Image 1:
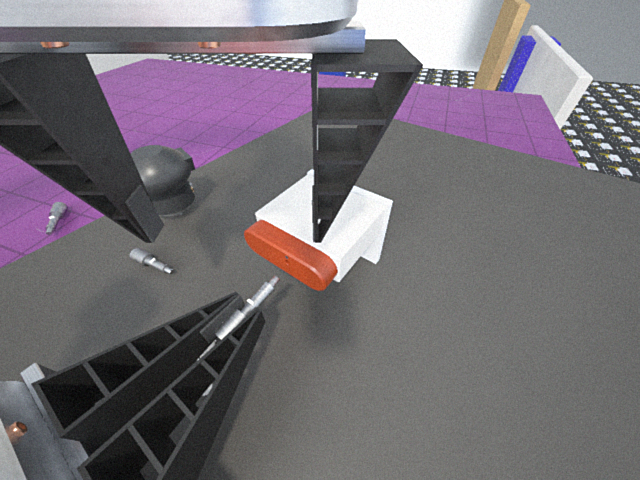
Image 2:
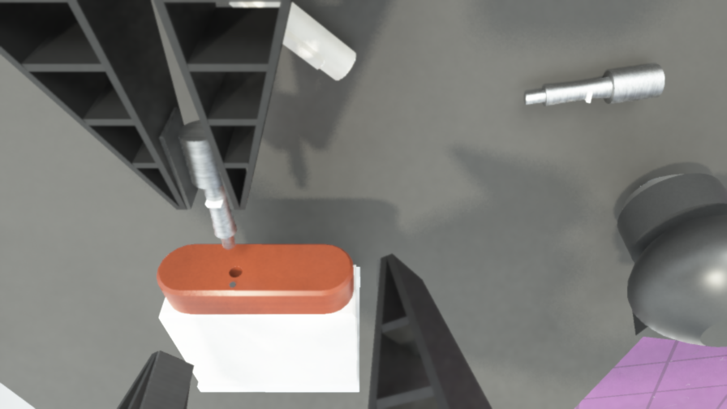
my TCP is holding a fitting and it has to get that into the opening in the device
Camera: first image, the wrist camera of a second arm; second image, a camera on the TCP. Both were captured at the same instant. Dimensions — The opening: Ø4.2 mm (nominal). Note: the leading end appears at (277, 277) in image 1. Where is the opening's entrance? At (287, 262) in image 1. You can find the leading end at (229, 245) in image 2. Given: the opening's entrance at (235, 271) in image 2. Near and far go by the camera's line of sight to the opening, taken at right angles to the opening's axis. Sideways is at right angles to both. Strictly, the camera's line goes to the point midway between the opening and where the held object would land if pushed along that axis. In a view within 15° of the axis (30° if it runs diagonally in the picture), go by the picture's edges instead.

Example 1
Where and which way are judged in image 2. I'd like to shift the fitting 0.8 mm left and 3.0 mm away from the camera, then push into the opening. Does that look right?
Not yet. That move goes the wrong way. Tilt the fitting's rear end 3° left and 6° towards the camera, pivoting on its leading end. Shift the fitting 0.8 mm left and 3.0 mm towards the camera. Then guide it straight in.
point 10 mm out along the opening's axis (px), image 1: (275, 274)
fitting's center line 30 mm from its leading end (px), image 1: (238, 321)
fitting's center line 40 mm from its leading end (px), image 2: (200, 134)
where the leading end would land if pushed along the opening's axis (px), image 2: (235, 264)
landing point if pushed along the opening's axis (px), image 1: (289, 266)
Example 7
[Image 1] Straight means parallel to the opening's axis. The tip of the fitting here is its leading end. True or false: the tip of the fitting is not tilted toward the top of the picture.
False
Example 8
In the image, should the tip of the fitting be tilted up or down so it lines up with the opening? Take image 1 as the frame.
down
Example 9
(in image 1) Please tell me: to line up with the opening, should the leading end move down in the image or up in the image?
up
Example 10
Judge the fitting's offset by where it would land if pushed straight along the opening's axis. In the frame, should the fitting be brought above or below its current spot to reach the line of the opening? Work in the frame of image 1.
Above
